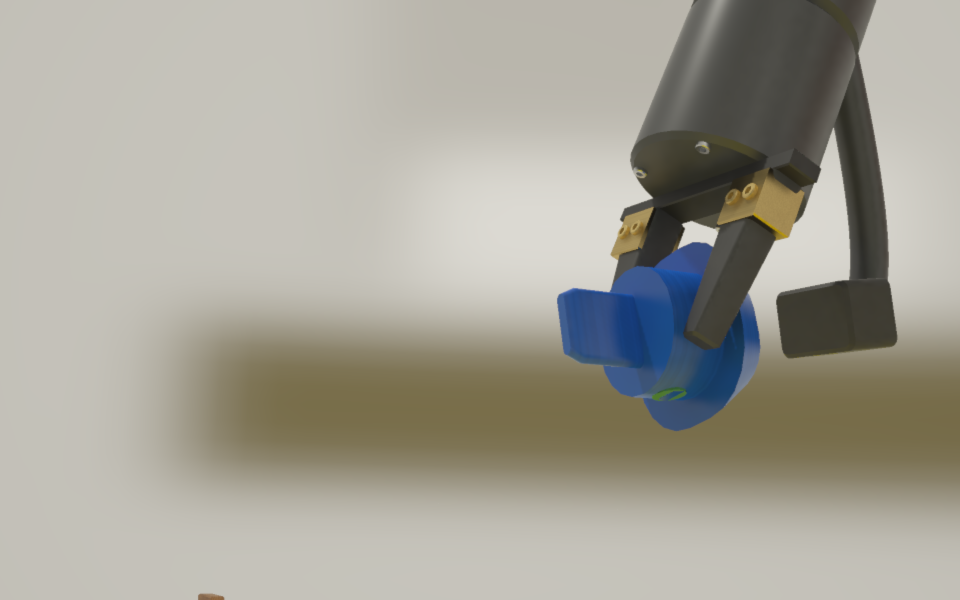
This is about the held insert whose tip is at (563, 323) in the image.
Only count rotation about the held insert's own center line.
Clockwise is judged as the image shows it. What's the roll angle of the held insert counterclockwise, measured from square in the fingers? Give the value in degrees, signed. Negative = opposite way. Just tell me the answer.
15
